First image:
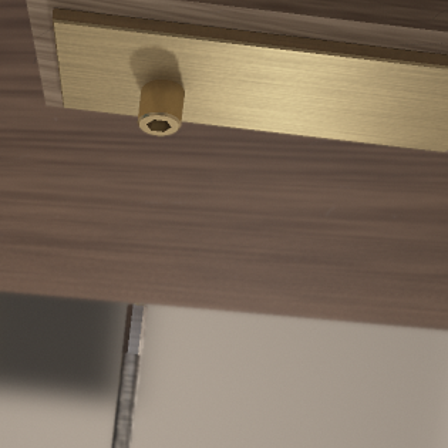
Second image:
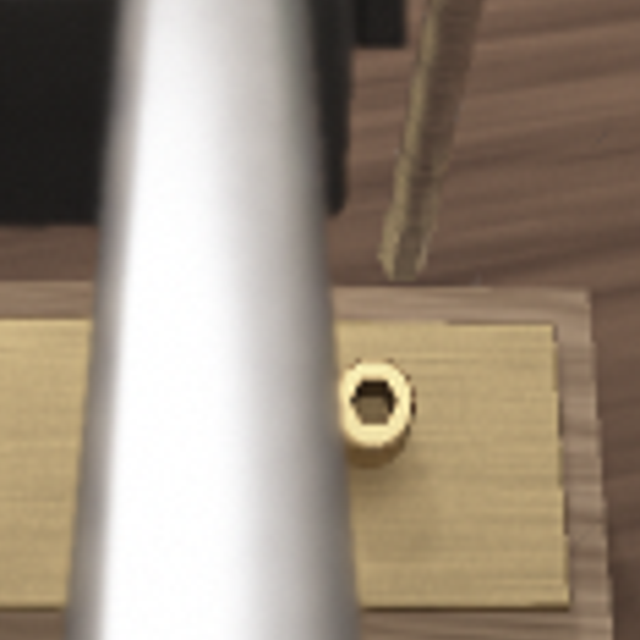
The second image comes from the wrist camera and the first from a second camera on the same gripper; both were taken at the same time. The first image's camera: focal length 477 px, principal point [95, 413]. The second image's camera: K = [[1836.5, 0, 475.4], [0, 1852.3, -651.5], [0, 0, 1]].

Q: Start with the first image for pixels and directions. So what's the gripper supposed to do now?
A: It's lined up and straight, so guide it straight in.
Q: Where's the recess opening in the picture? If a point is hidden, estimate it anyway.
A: [158, 125]
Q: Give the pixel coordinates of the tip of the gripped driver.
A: [137, 304]
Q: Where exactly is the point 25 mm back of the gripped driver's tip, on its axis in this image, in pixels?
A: [123, 426]
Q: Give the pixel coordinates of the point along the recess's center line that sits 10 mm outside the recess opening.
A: [152, 179]
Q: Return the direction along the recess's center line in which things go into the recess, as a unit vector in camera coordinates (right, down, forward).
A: [0.11, -0.99, -0.10]
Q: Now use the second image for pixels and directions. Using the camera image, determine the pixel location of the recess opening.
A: [373, 401]
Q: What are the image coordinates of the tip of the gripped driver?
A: [402, 259]
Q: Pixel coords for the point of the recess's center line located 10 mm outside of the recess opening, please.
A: [381, 364]
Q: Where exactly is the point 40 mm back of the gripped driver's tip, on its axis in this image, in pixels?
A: [447, 37]
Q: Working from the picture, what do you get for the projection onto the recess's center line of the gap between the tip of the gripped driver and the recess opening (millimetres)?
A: 35 mm
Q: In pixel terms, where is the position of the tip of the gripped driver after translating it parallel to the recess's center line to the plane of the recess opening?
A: [373, 400]
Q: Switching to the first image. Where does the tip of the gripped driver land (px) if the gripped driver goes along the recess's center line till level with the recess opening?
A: [158, 126]
